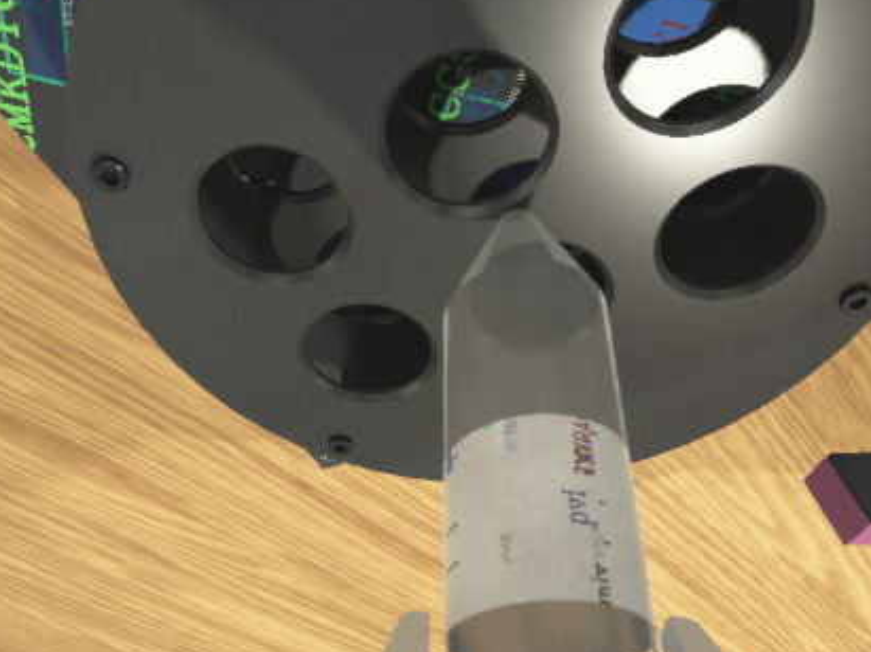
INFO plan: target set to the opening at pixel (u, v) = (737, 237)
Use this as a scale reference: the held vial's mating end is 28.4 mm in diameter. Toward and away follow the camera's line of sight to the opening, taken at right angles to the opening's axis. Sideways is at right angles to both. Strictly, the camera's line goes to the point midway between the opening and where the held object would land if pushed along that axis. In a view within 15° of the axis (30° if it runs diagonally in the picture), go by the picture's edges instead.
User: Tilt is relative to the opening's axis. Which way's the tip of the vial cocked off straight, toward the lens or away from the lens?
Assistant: Toward

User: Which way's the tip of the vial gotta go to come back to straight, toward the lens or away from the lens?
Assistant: Away

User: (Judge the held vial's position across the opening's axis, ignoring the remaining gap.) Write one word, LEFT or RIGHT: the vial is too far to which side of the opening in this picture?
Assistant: LEFT

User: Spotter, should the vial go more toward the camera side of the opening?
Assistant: No
